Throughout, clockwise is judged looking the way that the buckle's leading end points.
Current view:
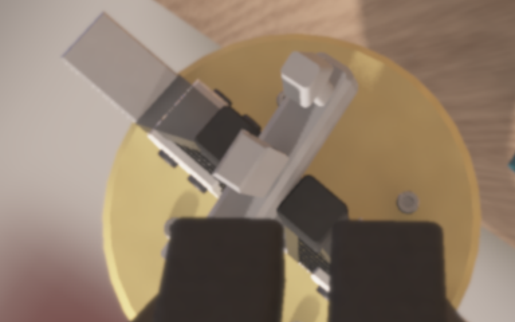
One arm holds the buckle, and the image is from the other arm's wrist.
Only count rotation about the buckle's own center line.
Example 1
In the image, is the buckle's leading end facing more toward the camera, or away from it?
toward
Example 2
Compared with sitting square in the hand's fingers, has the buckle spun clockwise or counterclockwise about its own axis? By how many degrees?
clockwise, 7°
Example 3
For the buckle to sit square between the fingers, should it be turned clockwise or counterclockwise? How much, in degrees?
counterclockwise, 7°
